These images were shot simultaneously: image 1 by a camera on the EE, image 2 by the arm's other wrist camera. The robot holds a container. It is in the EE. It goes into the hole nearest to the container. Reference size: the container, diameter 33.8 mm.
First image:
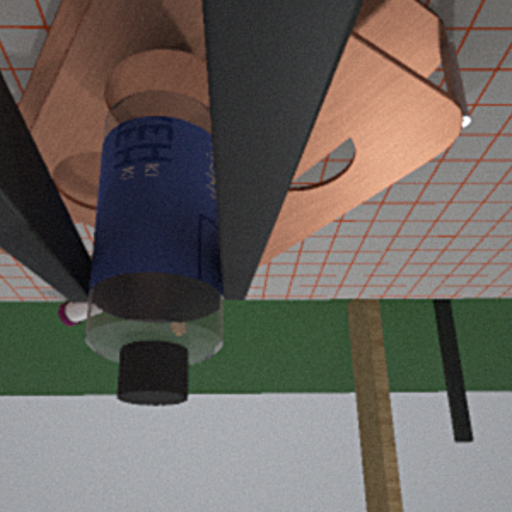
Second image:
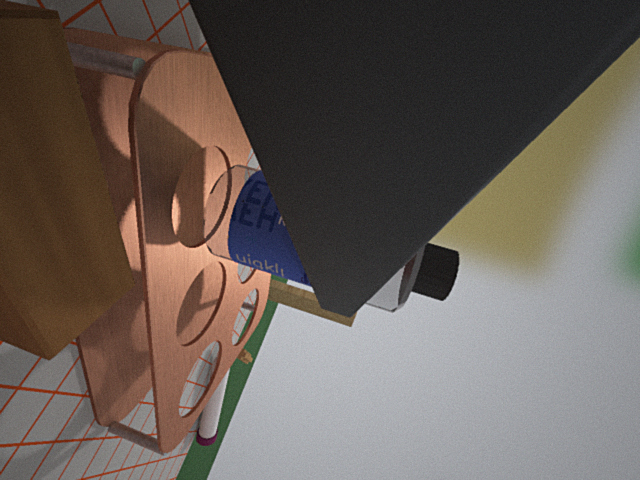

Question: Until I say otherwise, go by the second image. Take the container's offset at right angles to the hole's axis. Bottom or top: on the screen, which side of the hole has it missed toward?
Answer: bottom
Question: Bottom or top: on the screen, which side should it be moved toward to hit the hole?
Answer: top
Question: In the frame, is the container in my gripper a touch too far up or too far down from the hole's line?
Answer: down
